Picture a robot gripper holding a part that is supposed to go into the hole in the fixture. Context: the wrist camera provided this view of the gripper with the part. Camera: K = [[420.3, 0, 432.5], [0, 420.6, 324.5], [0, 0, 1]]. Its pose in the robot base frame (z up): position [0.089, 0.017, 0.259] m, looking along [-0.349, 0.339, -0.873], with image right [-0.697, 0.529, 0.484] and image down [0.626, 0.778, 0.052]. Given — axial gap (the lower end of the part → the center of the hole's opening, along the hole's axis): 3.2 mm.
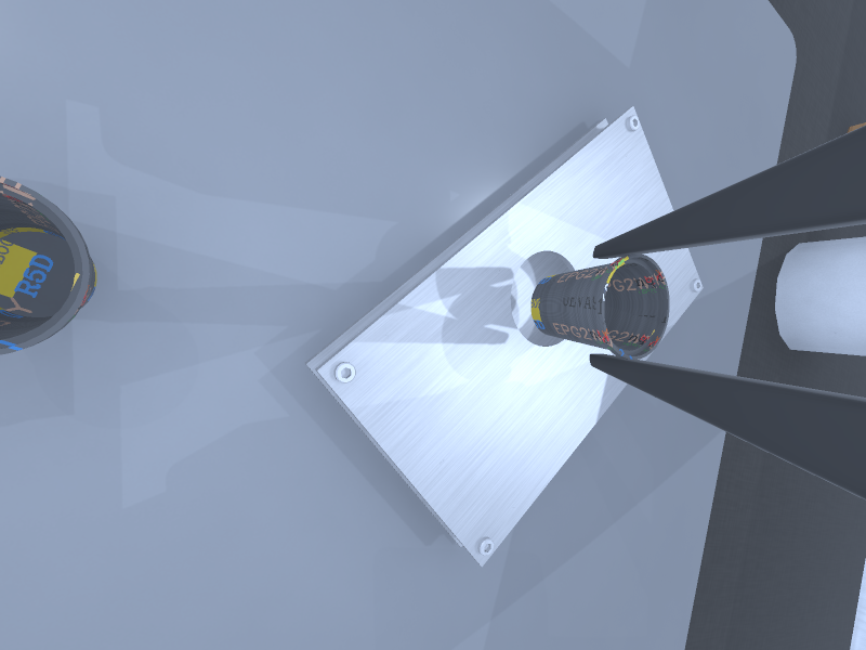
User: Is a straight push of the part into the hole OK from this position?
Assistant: Yes. It's lined up and straight, so guide it straight in.

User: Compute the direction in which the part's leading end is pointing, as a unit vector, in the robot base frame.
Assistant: [0.00, 0.00, -1.00]

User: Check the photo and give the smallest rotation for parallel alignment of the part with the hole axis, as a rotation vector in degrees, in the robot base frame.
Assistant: [0, 0, 0]

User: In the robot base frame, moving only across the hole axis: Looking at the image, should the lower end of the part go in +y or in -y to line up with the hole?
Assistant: -y

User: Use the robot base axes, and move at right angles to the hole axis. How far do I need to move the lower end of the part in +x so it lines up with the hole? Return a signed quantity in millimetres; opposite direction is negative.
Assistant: -1.7
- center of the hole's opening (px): (548, 299)
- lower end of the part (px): (553, 305)
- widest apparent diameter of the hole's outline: 96 px
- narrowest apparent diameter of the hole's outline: 71 px
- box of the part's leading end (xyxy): [530, 275, 575, 335]
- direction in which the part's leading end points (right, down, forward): [-0.48, -0.05, 0.87]
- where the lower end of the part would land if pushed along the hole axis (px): (547, 305)
